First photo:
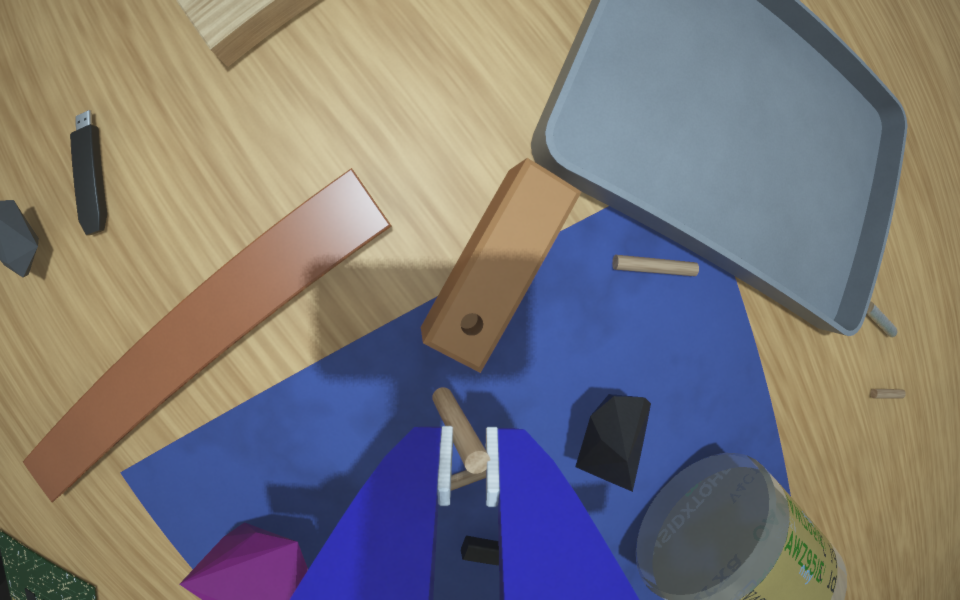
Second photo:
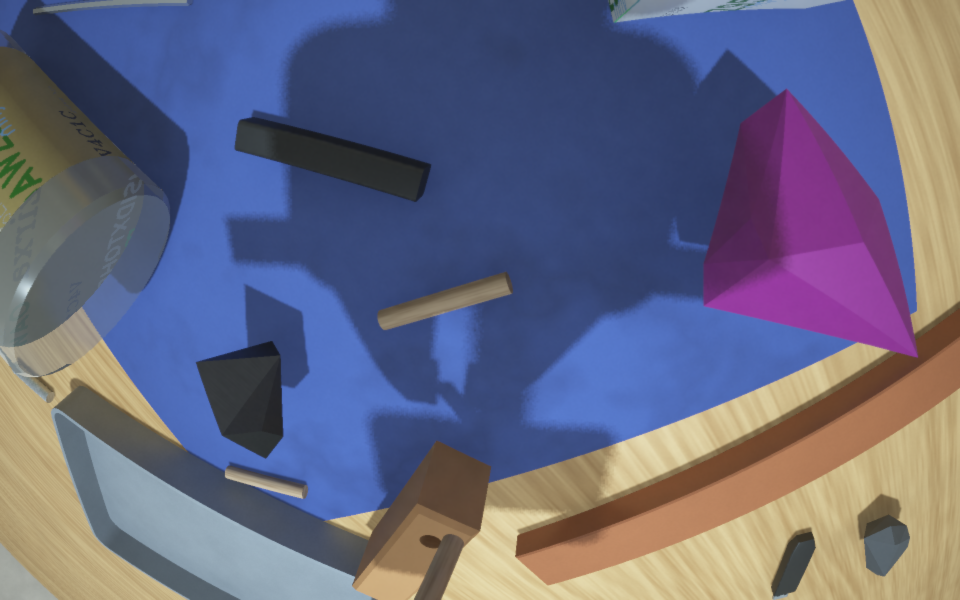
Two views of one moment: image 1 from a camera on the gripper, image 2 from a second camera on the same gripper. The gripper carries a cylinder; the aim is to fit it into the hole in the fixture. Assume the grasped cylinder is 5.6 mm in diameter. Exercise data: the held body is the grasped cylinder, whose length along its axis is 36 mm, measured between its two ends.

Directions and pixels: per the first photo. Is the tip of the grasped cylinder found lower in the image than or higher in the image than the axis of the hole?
lower
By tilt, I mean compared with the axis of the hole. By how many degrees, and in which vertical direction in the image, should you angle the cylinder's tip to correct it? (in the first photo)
5° down
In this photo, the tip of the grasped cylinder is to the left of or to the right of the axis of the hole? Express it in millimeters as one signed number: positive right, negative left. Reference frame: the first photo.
-9.8
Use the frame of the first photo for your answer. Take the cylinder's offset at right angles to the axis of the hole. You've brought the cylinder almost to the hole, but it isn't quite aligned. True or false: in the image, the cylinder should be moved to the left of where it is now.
False
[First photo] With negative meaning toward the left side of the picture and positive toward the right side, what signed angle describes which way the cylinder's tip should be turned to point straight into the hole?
+8°
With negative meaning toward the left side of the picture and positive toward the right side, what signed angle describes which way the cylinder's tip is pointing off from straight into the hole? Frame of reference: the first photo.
-8°
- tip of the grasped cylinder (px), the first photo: (442, 396)
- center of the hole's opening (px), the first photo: (472, 324)
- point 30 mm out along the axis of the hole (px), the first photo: (488, 346)
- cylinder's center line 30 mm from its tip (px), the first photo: (470, 449)
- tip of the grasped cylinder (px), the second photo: (453, 541)
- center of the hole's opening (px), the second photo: (430, 541)
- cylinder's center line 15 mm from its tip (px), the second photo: (433, 587)
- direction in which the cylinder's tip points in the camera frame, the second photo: [0.27, -0.35, 0.90]
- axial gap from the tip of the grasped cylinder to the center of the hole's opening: 11.8 mm
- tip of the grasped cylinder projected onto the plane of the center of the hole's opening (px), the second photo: (461, 506)
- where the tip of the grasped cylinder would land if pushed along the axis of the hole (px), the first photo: (439, 384)
